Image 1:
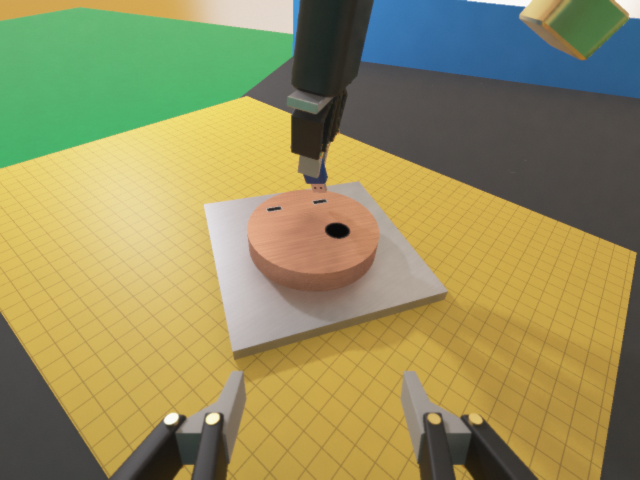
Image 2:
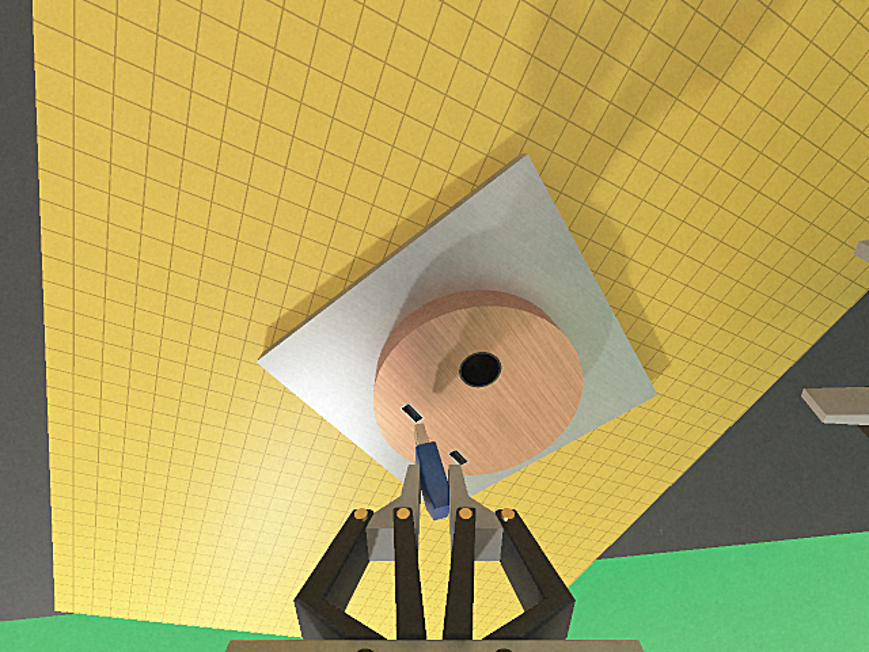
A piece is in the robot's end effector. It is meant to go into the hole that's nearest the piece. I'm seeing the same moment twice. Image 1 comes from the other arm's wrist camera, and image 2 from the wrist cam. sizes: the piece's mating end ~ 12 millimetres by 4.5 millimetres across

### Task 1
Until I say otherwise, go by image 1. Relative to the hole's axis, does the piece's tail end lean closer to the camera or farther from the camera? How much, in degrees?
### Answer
8° closer
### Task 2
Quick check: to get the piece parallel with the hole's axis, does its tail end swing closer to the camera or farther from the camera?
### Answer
Farther
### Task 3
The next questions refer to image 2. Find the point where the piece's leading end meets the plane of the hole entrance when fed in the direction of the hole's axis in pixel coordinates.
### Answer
[417, 412]
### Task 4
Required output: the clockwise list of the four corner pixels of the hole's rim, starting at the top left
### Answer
[401, 408], [408, 403], [423, 417], [416, 422]
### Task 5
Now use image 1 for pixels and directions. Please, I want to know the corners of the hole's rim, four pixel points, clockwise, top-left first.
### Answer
[312, 201], [325, 199], [327, 202], [314, 204]
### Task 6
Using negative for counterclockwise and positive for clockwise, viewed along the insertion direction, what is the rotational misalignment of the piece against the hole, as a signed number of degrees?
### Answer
+36°
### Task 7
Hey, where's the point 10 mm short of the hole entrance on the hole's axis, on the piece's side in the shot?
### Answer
[320, 192]
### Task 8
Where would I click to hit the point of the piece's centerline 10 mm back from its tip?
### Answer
[317, 182]
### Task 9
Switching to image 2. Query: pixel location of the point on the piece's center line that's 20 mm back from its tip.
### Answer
[429, 469]
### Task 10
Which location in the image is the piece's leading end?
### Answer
[418, 430]
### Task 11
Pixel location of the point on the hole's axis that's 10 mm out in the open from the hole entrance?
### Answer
[412, 427]
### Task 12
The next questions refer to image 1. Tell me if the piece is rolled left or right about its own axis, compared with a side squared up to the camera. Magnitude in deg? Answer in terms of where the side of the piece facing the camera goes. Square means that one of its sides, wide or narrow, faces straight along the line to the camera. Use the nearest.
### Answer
Hard to tell from this view: somewhere between 50° left and 19° left. I'd look again from closer, or from another side.
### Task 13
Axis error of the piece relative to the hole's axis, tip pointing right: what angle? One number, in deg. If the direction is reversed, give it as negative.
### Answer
16
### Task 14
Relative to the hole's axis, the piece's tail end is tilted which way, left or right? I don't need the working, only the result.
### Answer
Left
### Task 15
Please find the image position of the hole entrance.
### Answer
[319, 201]
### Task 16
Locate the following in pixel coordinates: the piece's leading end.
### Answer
[320, 191]
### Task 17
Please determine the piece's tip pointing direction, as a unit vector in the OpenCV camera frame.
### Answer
[0.22, 0.66, 0.72]
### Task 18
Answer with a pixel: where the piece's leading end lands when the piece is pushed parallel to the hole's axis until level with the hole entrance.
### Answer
[319, 203]
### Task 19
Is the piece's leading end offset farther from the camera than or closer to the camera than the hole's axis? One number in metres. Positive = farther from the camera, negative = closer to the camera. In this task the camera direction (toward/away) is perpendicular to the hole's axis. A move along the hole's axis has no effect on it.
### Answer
-0.003
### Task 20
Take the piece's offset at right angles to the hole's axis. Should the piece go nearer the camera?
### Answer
No
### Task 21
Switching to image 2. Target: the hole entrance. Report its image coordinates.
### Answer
[412, 413]
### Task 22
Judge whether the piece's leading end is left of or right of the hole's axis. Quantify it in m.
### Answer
0.003 m right
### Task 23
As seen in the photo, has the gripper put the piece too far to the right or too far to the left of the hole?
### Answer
It has put it too far to the right.
